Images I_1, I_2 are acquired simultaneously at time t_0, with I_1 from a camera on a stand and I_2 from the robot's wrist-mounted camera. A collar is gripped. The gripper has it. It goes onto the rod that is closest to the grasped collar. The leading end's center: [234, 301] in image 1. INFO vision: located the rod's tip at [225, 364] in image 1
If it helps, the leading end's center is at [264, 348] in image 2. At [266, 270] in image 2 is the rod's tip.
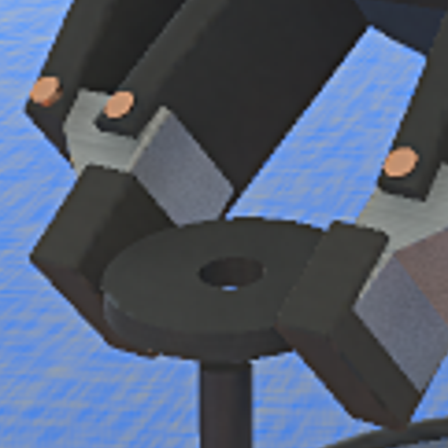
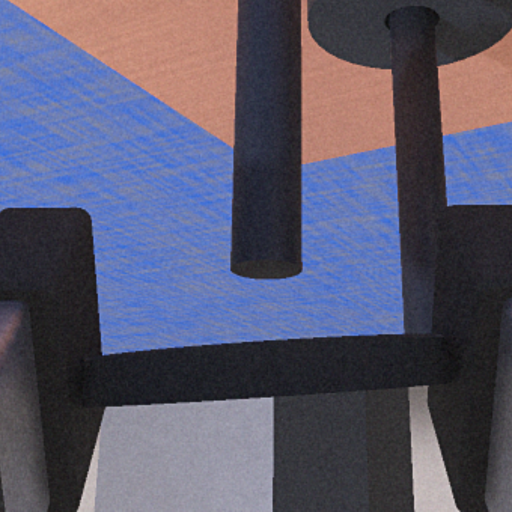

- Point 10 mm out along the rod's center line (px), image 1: [223, 293]
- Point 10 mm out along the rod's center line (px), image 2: [265, 368]
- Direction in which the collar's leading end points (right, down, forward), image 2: [-0.06, -0.97, 0.24]
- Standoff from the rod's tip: 8.4 mm
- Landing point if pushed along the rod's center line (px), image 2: [265, 264]
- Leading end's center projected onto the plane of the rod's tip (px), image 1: [235, 360]
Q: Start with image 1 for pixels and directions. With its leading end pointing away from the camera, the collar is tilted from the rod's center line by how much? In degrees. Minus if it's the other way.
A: +10
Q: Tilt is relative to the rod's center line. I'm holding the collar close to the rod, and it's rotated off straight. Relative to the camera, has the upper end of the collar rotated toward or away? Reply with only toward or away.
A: toward
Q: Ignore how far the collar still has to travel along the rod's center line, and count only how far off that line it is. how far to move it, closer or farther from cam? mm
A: closer, 1.6 mm
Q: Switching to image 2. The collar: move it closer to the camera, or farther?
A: Farther
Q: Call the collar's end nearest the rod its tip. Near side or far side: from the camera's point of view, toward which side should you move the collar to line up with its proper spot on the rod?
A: Far side
